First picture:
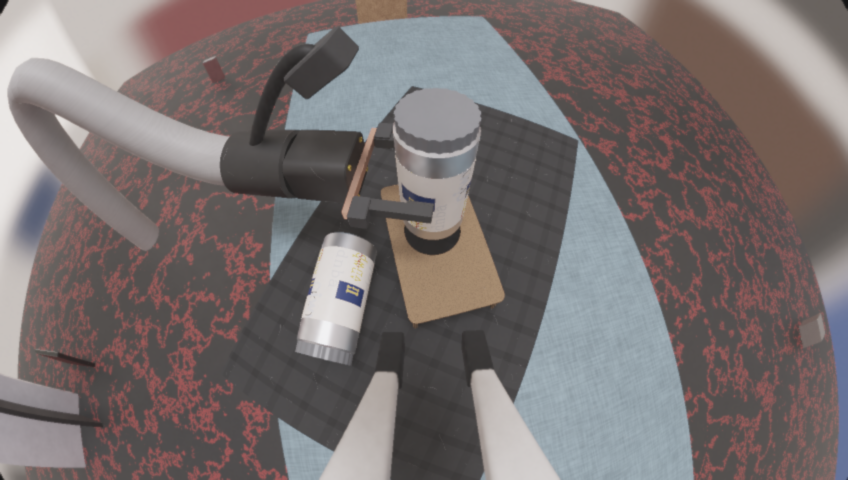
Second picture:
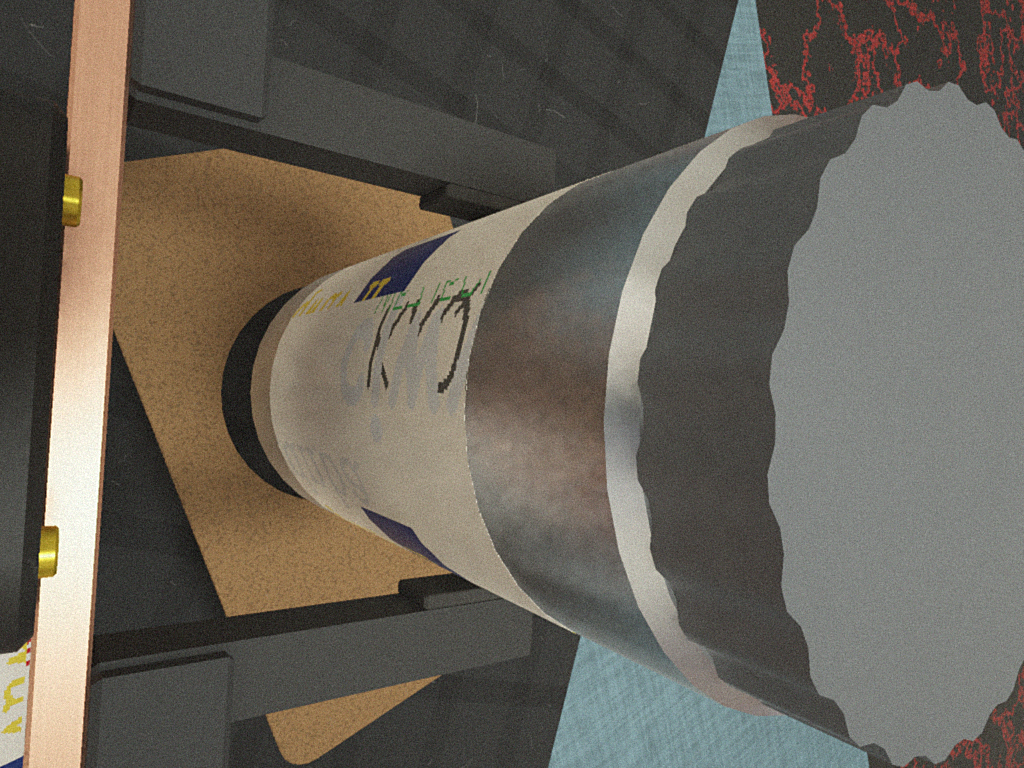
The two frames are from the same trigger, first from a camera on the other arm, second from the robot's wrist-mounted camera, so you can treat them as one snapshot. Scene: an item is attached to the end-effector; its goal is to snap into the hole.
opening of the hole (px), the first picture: (432,229)
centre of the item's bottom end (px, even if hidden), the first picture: (432,213)
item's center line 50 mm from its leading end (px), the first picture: (434,184)
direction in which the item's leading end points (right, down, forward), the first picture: [-0.01, 0.44, 0.90]
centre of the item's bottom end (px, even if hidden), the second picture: (378,391)
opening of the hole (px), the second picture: (337,392)
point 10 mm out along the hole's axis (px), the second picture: (349,393)
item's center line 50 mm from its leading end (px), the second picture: (481,397)
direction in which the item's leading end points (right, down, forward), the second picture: [-0.57, -0.01, 0.82]
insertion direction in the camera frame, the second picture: [-0.57, -0.01, 0.82]
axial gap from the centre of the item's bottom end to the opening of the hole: 32 mm
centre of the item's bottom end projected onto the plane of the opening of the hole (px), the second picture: (334,389)
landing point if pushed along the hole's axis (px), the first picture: (431,228)
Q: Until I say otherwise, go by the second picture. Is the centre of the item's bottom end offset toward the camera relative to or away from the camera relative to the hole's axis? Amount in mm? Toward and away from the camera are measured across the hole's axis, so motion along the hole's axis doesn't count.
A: toward, 1 mm
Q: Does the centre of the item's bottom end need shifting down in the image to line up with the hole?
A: yes
